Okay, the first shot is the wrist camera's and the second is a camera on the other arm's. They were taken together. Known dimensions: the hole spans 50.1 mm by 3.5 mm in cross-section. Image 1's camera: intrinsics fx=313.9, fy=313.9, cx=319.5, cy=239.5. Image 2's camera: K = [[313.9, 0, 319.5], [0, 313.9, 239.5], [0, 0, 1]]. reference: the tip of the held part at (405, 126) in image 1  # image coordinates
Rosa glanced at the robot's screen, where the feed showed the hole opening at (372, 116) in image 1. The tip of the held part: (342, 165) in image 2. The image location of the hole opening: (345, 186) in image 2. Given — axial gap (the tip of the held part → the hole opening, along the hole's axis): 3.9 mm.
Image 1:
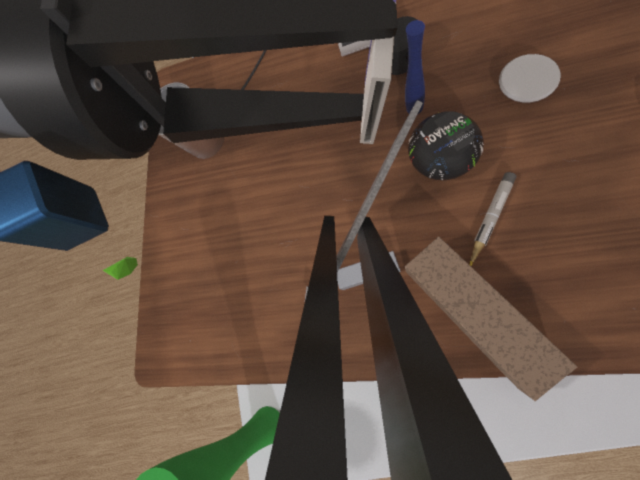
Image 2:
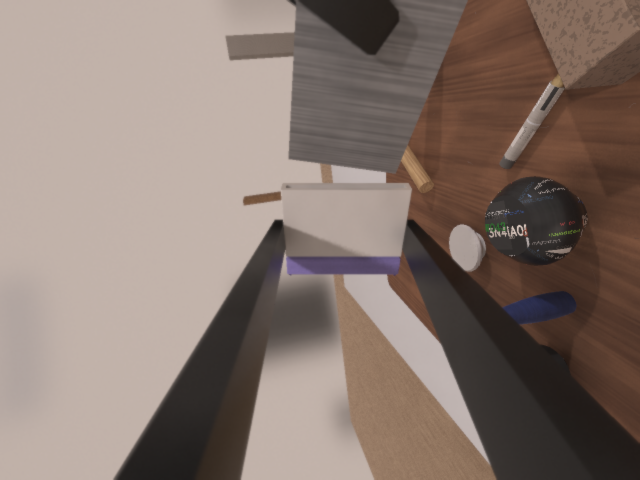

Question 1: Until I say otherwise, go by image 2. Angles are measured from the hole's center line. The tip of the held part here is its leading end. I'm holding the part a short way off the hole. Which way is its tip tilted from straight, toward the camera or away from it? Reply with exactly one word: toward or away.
away
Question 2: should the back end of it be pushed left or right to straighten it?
left
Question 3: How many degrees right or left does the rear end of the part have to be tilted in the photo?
9° left.
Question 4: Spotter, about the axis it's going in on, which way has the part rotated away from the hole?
Clockwise
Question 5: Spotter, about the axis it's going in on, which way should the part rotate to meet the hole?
Counterclockwise
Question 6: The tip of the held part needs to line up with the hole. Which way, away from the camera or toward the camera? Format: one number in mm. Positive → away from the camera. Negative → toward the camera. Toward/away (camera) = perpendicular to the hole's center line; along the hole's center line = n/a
-15.2
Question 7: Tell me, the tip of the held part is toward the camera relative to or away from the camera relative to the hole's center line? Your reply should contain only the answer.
Away
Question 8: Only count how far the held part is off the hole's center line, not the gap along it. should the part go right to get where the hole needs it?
yes
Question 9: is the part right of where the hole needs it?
no
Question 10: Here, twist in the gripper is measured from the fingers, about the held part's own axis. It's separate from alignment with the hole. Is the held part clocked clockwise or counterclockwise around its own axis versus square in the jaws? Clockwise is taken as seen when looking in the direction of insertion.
Counterclockwise
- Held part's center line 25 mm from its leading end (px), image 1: (381, 174)
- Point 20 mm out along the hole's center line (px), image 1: (369, 157)
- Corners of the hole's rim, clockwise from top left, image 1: (376, 80), (385, 81), (370, 142), (363, 141)
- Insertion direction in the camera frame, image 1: [0.10, -0.98, 0.15]
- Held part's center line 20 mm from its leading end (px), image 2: (351, 126)
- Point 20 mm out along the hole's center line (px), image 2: (347, 137)
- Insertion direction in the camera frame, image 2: [0.00, 0.84, 0.54]
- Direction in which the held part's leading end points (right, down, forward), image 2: [-0.12, 0.58, 0.80]
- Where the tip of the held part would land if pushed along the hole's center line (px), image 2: (342, 173)
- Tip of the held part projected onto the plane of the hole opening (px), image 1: (406, 118)
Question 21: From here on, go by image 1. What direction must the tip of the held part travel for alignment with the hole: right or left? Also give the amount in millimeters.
15.3 mm left
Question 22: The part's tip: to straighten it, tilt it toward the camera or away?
Away, by 5°.
